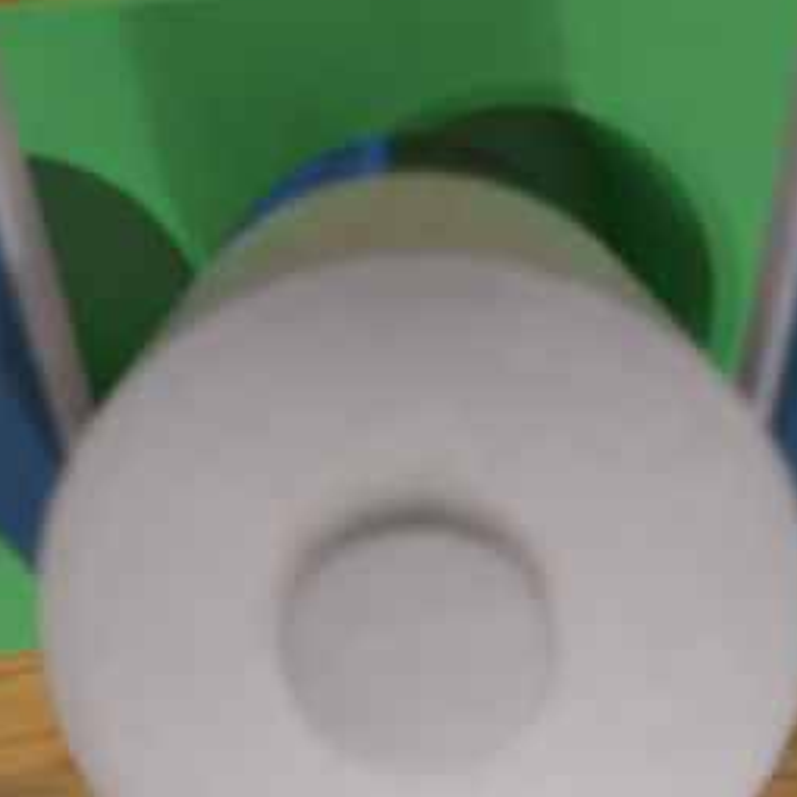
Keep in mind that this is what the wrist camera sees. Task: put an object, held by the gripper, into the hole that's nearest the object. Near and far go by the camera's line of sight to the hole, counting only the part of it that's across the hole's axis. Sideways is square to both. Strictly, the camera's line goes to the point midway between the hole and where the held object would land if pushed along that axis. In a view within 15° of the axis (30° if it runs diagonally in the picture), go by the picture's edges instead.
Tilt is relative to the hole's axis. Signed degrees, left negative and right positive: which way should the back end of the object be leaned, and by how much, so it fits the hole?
+2.9°
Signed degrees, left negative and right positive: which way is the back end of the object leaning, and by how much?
-2.9°
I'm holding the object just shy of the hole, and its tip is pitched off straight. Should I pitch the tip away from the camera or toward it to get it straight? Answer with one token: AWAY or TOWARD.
TOWARD
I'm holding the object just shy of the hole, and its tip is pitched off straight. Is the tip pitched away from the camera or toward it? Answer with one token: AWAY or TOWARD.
AWAY
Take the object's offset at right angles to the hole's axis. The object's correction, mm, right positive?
9 mm
